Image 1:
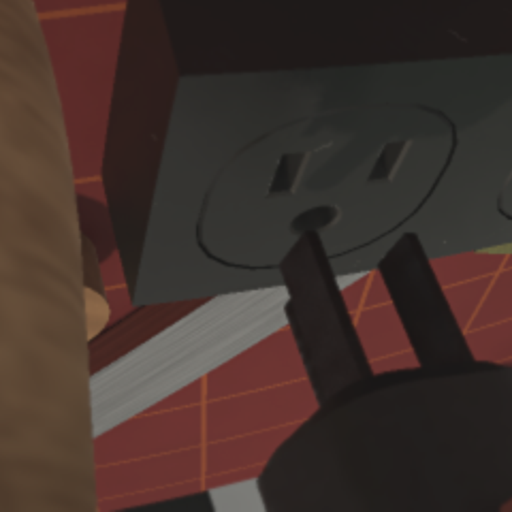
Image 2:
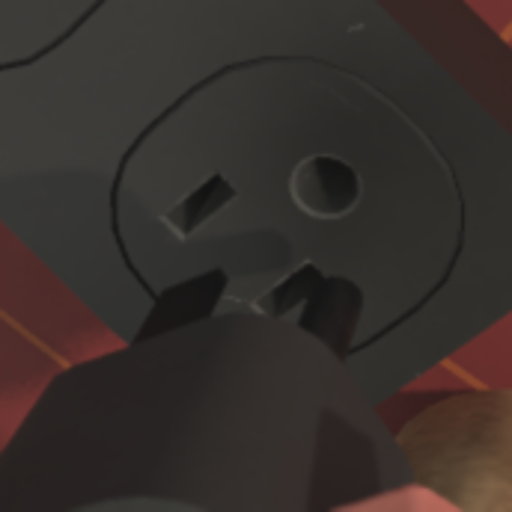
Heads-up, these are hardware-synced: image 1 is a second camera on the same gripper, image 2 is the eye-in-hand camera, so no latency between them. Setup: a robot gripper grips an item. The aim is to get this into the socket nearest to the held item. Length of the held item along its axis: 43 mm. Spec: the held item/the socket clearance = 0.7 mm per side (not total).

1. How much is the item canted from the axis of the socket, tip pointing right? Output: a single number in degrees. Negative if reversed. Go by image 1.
0.6
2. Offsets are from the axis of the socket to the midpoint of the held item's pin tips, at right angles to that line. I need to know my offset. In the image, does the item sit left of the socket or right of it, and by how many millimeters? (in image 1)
Left of it, 3.5 mm
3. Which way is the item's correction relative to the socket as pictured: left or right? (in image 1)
Right
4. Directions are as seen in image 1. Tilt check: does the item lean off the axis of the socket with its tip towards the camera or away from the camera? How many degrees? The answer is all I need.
away, 2.5°
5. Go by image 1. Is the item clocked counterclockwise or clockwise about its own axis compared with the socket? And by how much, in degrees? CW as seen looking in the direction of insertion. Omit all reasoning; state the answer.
clockwise, 13.9°
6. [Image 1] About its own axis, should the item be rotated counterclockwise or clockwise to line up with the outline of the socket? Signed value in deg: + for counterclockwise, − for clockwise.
13.9
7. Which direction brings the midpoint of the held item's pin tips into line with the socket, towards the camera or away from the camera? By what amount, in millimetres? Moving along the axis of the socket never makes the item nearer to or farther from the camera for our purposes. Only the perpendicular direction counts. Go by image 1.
away, 3.1 mm
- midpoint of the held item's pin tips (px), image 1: (325, 272)
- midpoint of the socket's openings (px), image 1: (327, 194)
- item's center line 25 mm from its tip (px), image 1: (408, 477)
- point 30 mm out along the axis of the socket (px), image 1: (424, 422)
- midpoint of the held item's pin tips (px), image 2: (281, 317)
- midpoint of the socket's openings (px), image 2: (282, 221)
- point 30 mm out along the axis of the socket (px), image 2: (196, 395)
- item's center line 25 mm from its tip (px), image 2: (204, 496)
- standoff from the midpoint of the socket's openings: 10.9 mm
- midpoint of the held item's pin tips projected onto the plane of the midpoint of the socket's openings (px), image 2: (305, 260)
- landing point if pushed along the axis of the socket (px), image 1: (295, 192)
